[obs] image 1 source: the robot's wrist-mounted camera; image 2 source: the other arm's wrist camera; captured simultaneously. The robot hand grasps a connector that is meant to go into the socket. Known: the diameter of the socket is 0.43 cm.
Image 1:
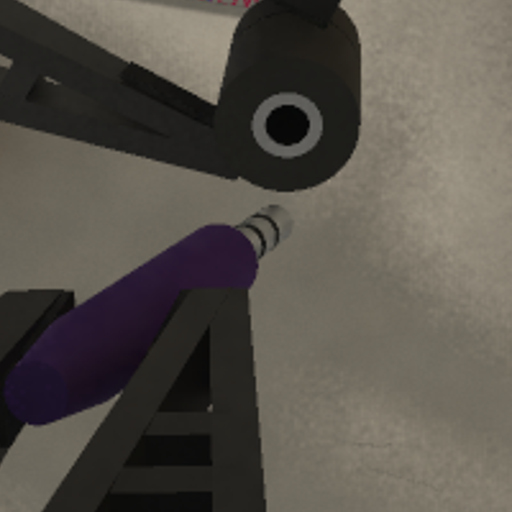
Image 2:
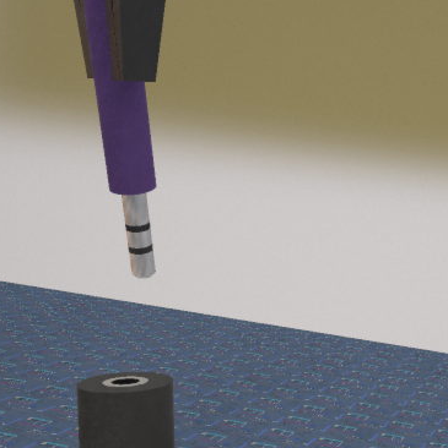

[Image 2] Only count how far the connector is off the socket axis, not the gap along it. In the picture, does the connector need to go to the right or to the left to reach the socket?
It needs to go to the left.

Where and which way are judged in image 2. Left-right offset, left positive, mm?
-3 mm

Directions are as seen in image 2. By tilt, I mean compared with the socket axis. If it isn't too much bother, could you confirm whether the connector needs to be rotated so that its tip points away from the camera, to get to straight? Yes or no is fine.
No

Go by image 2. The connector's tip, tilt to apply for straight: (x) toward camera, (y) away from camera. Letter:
x

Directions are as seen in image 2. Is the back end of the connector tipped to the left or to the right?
left

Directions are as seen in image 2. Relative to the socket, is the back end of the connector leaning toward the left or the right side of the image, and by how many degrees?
Toward the left side, 5 degrees

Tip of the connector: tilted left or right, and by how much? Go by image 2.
Right by 5°
